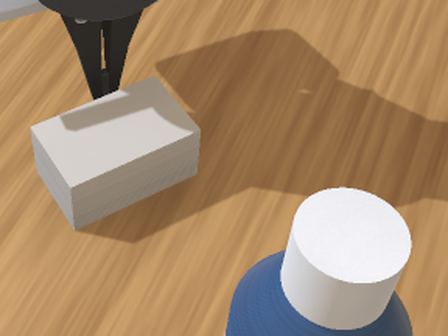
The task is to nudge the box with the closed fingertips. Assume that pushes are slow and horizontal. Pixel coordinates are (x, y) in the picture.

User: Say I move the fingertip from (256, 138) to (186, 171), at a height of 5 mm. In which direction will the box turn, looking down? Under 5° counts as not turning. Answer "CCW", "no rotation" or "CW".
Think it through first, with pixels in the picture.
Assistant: In the picture, it goes mostly left.
The center of mass is at (115, 151). Projected to the push's height, it's at (116, 166).
The push's line passes below the center of mass.
Pushing left, below the center of mass, turns it clockwise.
Answer: CW
